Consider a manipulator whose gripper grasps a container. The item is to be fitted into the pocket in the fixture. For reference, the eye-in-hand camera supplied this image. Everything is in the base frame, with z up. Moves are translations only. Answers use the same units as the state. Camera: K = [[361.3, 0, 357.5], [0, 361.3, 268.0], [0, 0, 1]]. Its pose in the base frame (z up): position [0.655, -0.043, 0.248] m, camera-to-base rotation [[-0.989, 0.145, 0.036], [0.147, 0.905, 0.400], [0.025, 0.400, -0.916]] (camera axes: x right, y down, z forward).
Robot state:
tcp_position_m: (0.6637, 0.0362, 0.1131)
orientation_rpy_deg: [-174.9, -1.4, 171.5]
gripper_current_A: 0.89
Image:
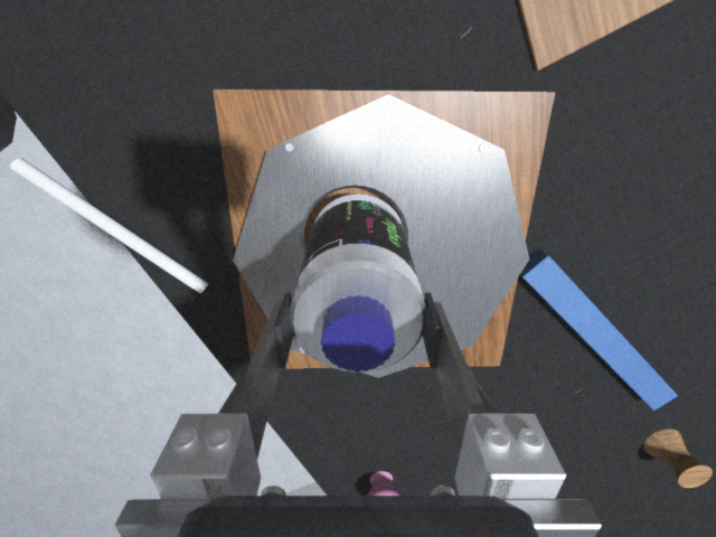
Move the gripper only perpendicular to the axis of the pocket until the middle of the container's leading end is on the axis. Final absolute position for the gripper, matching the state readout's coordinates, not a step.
(0.6662, 0.0400, 0.1131)
